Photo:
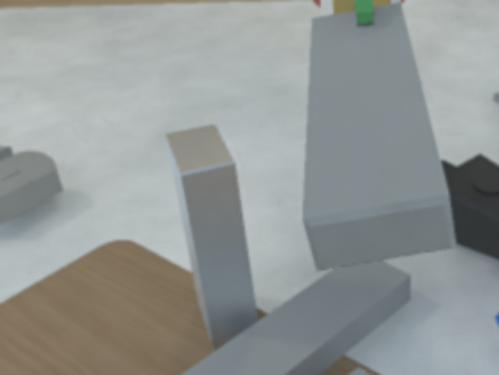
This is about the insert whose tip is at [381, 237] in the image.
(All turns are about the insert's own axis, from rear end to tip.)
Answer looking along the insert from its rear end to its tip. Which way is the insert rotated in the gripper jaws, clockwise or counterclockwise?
clockwise
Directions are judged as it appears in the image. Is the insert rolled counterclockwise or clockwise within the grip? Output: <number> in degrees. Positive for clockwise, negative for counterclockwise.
-9
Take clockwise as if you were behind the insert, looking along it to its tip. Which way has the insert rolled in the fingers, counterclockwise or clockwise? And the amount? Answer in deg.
clockwise, 9°
